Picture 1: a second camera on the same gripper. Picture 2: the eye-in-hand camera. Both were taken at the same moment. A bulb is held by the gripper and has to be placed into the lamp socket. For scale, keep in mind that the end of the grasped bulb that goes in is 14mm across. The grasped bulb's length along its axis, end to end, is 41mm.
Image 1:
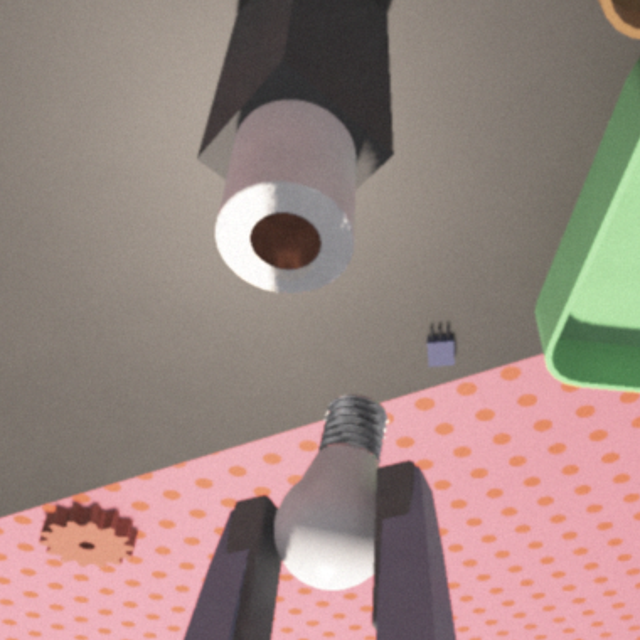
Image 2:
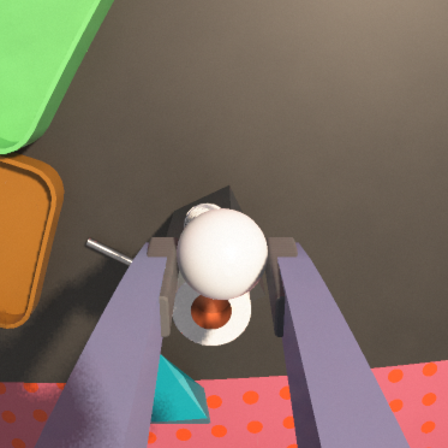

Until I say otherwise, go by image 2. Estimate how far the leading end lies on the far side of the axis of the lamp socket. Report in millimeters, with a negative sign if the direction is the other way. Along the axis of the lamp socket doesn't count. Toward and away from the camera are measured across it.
-36.6

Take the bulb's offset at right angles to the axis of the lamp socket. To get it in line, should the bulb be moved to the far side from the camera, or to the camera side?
To the far side from the camera, 36.6 mm.

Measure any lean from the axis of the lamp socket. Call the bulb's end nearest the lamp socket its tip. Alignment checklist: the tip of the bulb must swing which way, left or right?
right

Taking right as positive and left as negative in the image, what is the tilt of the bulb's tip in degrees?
-10°

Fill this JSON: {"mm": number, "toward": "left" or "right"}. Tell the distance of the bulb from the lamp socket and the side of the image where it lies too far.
{"mm": 3.5, "toward": "left"}

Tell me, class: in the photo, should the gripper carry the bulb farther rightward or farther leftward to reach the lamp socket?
It should carry it farther rightward.
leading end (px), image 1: [358, 411]
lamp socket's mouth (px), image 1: [285, 242]
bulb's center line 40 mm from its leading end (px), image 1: [323, 578]
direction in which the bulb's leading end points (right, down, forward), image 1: [0.13, -0.78, 0.61]
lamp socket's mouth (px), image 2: [211, 311]
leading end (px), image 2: [205, 224]
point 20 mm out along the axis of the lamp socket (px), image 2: [210, 336]
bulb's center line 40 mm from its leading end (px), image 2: [229, 268]
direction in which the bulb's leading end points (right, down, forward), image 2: [-0.17, -0.25, 0.95]
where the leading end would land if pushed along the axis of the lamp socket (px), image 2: [207, 210]
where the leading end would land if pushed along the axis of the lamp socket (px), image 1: [358, 357]

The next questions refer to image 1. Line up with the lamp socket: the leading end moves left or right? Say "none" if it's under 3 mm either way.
left

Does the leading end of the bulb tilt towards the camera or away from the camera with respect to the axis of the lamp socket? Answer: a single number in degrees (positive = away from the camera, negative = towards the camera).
-5

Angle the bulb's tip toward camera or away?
away
